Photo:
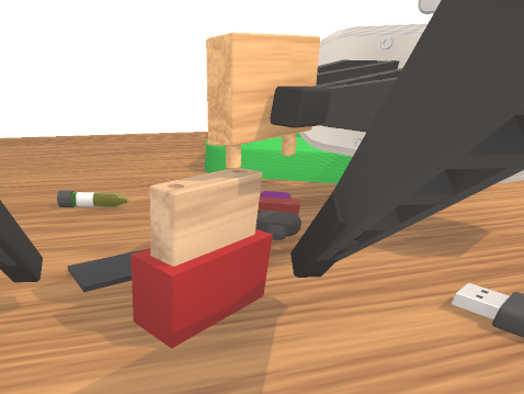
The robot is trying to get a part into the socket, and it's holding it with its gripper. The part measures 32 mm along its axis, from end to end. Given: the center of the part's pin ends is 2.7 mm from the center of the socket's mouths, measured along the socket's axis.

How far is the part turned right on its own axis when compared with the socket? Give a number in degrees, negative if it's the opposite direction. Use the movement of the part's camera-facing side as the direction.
-2

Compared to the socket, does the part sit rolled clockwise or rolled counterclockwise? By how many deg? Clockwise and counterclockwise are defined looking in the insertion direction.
2° clockwise

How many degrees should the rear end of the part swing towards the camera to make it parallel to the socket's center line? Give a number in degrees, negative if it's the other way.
+1

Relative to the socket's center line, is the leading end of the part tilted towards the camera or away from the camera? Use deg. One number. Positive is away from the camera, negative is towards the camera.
-1

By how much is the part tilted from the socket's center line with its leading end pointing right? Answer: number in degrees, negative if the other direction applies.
+5

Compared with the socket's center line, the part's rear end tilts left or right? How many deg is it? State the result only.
5° left

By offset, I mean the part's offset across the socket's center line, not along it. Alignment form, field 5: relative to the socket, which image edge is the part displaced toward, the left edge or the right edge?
Right edge

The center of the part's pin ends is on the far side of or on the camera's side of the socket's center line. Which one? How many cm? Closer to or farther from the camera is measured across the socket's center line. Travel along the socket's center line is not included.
1.38 cm to the far side

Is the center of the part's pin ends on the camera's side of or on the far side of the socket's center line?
Far side

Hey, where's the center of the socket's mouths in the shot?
x=210, y=178

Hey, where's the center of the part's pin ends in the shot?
x=262, y=161

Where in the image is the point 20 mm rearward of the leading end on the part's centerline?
x=265, y=88

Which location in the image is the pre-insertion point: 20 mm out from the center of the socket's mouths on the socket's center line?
x=214, y=100

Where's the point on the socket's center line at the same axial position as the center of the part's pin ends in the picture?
x=210, y=168

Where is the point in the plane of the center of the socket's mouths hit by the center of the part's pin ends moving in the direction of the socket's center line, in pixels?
x=261, y=170

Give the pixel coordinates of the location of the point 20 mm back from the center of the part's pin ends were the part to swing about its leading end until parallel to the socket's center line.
x=271, y=88
